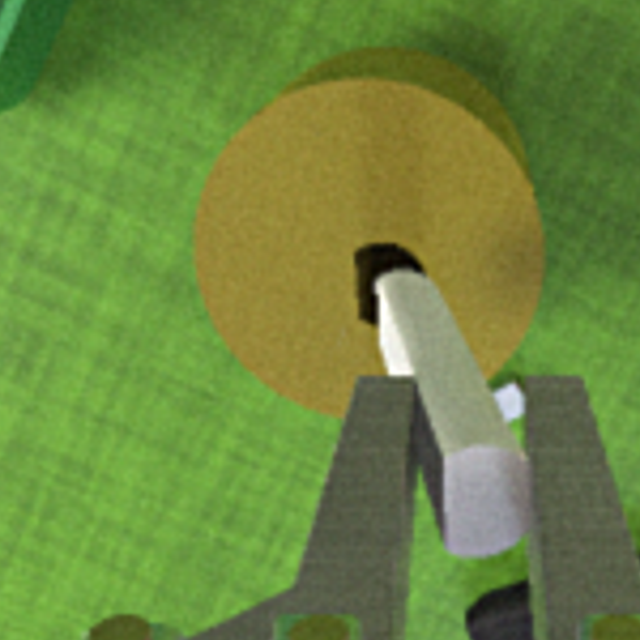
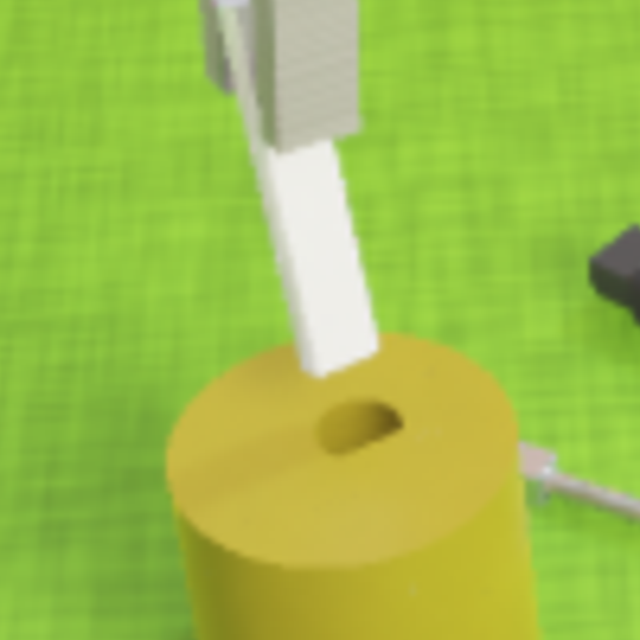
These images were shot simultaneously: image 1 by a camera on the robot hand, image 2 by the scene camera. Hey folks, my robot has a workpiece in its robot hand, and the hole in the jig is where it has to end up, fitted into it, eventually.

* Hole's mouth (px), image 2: (358, 428)
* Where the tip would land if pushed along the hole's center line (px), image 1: (407, 286)
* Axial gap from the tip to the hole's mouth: 0.013 m
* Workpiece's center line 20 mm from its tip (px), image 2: (314, 247)
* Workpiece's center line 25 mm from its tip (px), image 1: (424, 365)

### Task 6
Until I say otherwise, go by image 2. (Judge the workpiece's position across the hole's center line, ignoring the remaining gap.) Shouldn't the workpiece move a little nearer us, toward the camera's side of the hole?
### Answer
Yes
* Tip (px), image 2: (339, 353)
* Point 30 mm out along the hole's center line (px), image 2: (337, 284)
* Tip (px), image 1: (402, 310)
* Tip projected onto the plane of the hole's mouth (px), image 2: (348, 415)

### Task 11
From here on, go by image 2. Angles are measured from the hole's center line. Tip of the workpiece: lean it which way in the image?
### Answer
Left

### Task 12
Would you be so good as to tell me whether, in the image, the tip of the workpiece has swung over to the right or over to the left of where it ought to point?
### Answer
It has swung 4° over to the right.
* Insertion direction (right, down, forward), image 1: [0.00, -0.41, 0.91]

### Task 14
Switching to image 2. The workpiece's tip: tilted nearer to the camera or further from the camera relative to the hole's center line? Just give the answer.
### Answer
Nearer

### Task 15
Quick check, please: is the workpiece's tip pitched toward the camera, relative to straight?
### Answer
Yes
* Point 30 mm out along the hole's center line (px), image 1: (368, 347)

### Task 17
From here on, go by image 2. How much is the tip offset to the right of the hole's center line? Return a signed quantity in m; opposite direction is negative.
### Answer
-0.001
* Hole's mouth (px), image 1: (383, 285)
